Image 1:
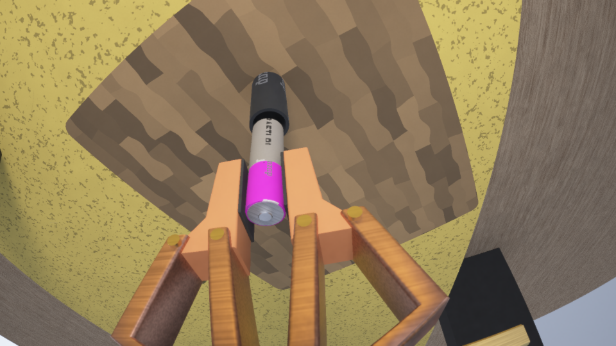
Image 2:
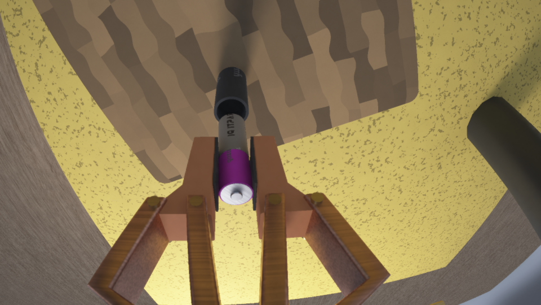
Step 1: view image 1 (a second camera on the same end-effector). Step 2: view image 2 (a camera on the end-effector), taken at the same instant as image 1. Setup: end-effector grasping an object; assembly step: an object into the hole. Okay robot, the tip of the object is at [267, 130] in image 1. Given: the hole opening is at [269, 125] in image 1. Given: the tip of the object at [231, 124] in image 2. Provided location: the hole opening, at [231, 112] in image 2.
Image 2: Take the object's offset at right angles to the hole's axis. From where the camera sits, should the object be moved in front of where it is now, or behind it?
in front
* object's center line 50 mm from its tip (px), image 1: [265, 214]
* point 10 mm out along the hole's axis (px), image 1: [269, 137]
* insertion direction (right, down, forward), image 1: [-0.11, -0.68, 0.73]
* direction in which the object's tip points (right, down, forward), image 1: [-0.07, -0.68, 0.73]
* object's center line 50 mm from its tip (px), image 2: [236, 194]
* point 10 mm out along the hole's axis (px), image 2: [231, 121]
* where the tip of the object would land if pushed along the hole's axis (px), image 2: [231, 116]
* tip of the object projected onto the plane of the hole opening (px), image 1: [267, 120]
